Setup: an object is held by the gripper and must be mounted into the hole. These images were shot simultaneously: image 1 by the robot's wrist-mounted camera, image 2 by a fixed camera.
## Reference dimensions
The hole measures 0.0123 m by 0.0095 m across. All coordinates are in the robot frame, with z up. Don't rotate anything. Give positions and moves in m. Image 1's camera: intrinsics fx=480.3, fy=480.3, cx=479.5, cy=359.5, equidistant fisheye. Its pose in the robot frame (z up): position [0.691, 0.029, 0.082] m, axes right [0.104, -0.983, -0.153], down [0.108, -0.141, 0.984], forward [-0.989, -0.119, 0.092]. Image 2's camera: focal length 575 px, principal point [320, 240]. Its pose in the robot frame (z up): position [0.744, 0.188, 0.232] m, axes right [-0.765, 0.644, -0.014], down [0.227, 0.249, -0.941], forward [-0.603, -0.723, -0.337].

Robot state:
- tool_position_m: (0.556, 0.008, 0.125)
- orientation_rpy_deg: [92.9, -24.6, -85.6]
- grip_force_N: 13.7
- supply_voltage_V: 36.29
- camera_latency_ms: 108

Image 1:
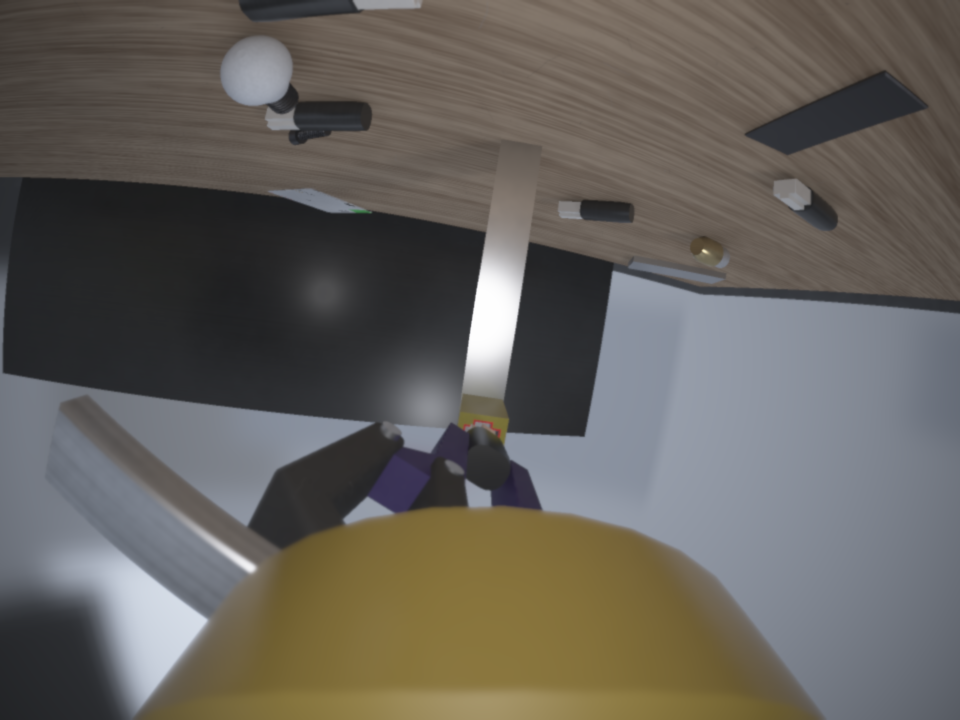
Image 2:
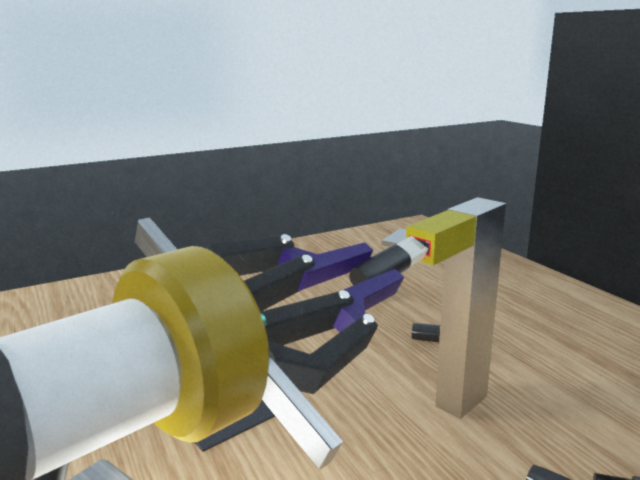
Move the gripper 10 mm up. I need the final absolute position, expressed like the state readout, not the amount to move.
(0.556, 0.008, 0.135)
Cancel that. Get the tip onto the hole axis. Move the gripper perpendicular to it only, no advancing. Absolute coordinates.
(0.556, 0.008, 0.125)
